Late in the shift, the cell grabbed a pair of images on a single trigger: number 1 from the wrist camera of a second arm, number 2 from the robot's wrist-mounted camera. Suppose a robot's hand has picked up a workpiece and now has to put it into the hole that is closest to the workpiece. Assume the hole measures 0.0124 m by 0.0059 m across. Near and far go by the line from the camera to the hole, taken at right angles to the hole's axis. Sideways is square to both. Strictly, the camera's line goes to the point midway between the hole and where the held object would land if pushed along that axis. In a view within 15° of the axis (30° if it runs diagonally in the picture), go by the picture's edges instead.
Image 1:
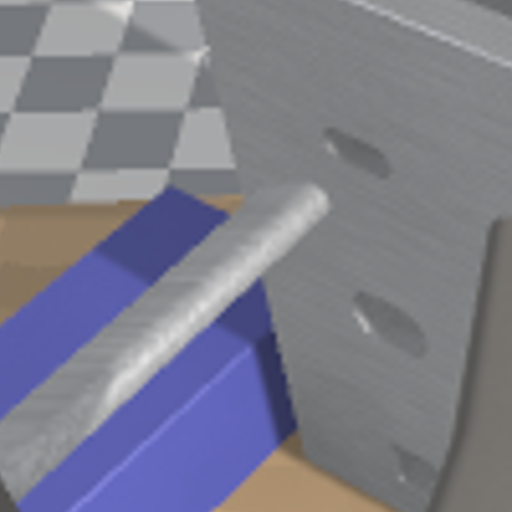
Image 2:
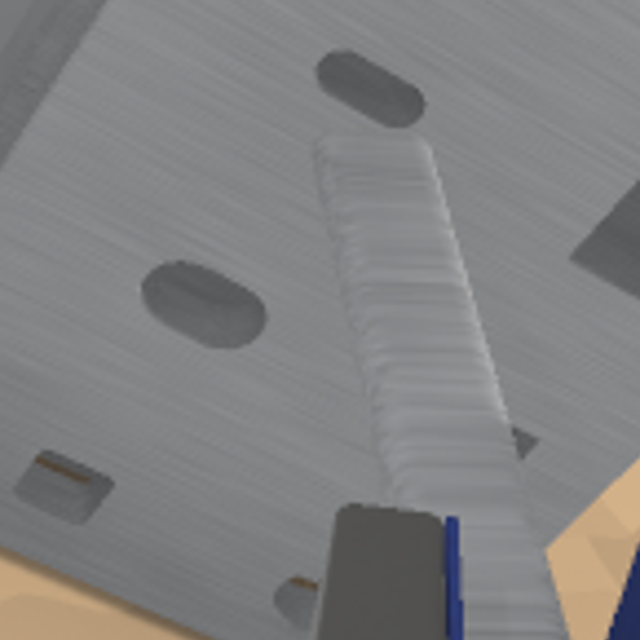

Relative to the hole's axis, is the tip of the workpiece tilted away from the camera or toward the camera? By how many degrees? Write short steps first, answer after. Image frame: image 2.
If it were straight, the workpiece would be seen about 36° from end-on
It's seen about 34° from end-on
Its rear end leans 36 - 34 = 2° toward the camera, so its tip points away from the camera
So: away, 2°

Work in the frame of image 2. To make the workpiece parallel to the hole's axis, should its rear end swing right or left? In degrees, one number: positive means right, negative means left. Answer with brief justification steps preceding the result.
Tip at (371, 155)
50 mm back along its center line: (455, 494)
If it were straight, that would be at (352, 514)
The difference has a component of 102.1 px right
At about 12.16 px/mm, that's 102.1 / 12.16 = 8.4 mm
Its rear end leans asin(8.4 / 50) = 10° that way, so its tip points left
So: -10

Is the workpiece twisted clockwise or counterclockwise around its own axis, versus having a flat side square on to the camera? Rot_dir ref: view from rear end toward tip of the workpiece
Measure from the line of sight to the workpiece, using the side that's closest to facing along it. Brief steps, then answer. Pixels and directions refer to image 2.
Across its tip, its midline runs from (311, 151) to (430, 159)
Square to the camera, that would run from (312, 170) to (430, 140)
So it's rolled about 21° clockwise
So: clockwise

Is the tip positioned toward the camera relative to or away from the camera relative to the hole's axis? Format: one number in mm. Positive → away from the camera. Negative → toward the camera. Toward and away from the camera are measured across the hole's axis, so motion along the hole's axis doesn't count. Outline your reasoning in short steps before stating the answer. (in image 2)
Image 2: tip at (371, 155), hole at (370, 90)
Image 1: tip at (295, 200), hole at (356, 153)
Let g be the gap along the axis, d the offset away from image 2's camera, and s the offset to the right in image 2
s ≈ 0.5 mm
In image 2 it looks 6.4 mm out along the axis: 0.56 g + 0.83 d = 6.4
In image 1 it looks 10.6 mm out along the axis: 0.86 g + 0.17 d - 0.49 s = 10.6
Solving: g = 12.8 mm, d = -0.9 mm
So: -0.9

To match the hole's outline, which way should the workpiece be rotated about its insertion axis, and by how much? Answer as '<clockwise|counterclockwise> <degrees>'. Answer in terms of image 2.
clockwise 23

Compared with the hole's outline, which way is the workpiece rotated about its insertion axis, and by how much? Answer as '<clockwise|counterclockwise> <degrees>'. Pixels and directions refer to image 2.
counterclockwise 23
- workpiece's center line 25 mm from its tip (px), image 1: (182, 302)
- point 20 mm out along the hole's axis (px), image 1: (261, 237)
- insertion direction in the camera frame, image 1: [0.58, -0.59, 0.56]
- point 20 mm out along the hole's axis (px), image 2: (363, 208)
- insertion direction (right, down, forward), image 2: [0.02, -0.70, 0.71]
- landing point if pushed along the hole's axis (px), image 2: (375, 82)
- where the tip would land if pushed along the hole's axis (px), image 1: (355, 147)
